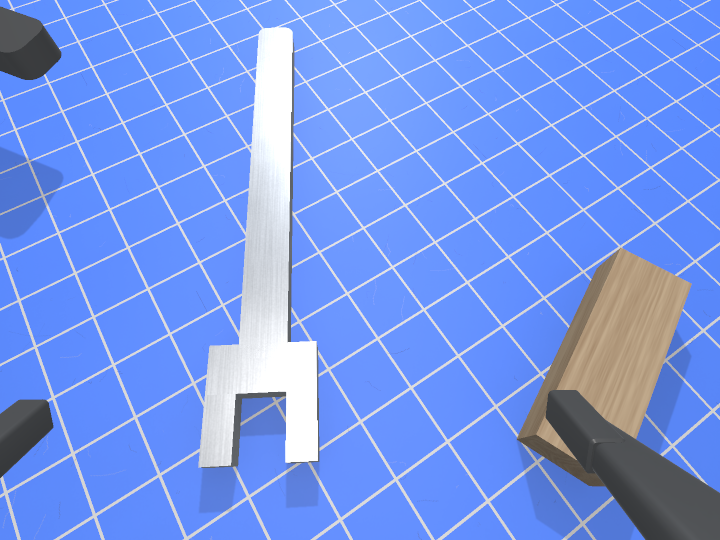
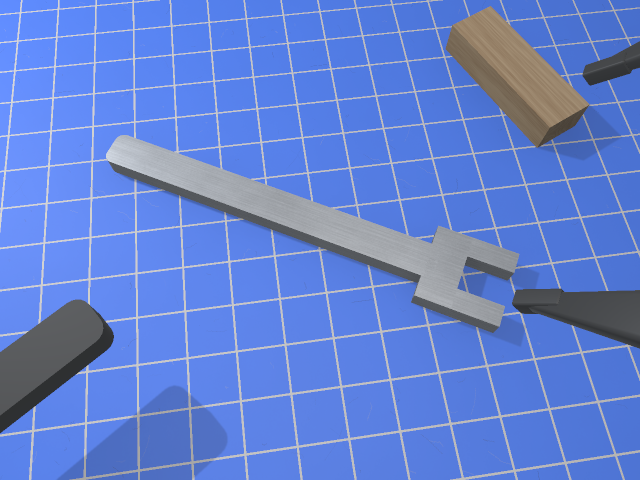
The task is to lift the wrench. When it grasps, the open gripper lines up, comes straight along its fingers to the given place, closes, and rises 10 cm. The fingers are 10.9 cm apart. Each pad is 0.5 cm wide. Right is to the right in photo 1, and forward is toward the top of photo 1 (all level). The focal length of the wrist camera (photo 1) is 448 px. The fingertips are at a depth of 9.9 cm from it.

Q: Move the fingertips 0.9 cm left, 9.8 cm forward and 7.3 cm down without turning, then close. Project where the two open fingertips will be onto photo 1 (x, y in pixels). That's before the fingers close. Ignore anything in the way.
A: [189, 213] and [426, 211]

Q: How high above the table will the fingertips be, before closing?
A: 0.7 cm

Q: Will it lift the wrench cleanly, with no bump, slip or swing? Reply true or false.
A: true
